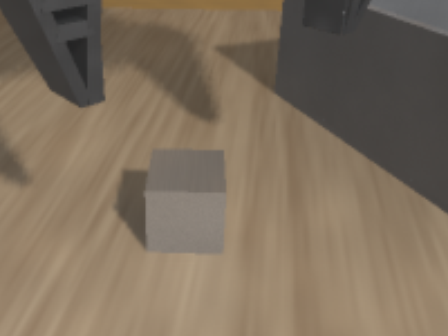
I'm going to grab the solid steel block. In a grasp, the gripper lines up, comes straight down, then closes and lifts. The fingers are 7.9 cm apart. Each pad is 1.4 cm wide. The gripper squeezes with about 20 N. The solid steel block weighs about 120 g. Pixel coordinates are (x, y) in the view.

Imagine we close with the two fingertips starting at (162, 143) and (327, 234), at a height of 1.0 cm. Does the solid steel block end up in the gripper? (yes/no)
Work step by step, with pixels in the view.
Way in: clear.
The fingers overlap it by 1.2 cm from their tips.
They meet a corner or a slope.
That's too steep for friction to hold.
Answer: no
